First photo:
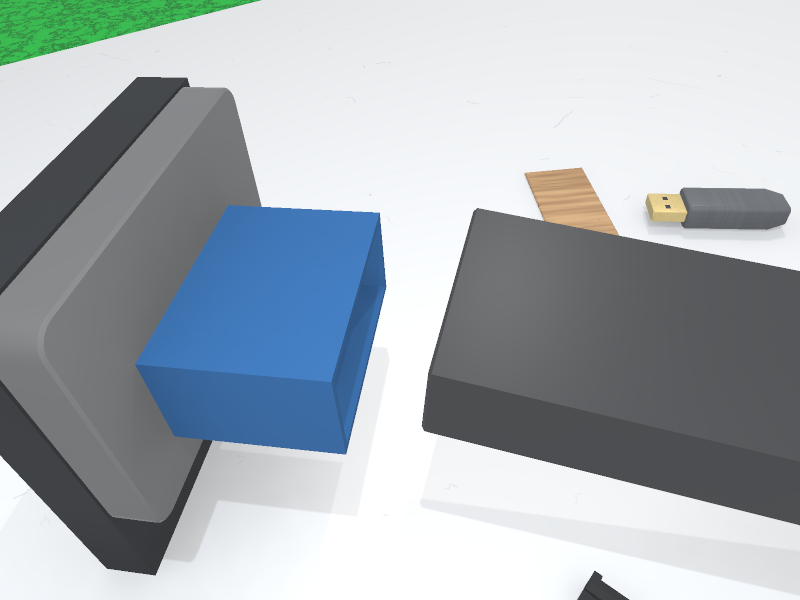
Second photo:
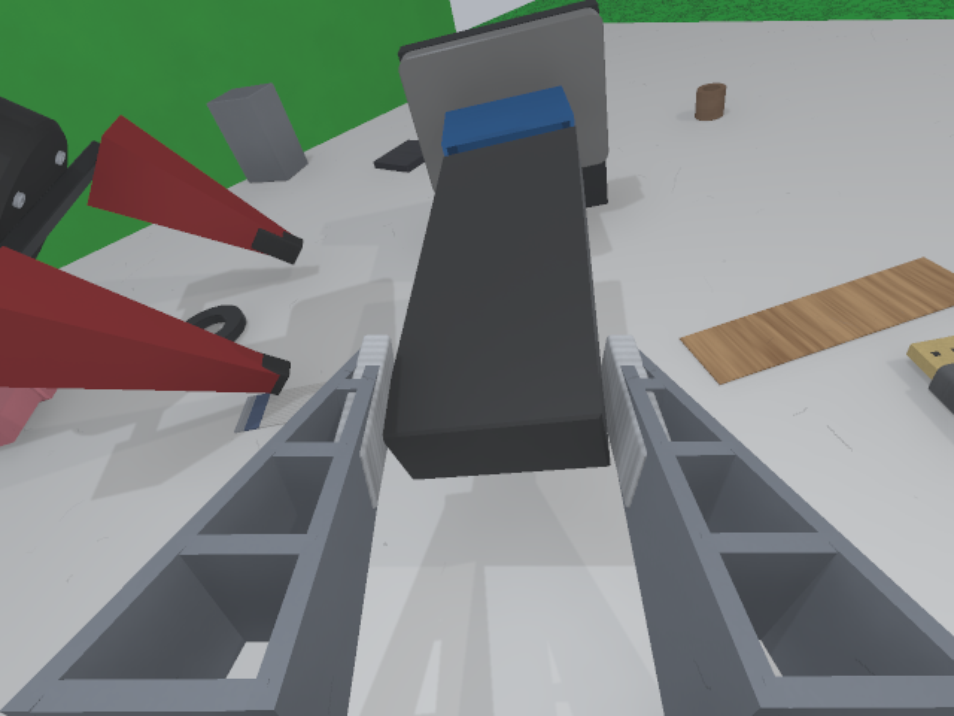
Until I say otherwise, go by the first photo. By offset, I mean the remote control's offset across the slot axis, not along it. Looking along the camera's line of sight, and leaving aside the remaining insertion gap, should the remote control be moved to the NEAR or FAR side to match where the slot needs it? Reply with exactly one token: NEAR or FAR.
FAR

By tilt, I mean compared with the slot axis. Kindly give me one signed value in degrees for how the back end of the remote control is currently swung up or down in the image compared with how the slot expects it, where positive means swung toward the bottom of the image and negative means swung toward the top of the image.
+8.4°

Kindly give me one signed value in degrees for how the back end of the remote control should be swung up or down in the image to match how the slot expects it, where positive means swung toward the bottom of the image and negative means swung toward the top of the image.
-8.4°

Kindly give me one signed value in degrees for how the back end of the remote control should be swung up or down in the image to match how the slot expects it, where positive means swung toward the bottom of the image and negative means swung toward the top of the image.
-8.4°

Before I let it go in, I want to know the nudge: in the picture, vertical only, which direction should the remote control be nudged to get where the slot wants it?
Down
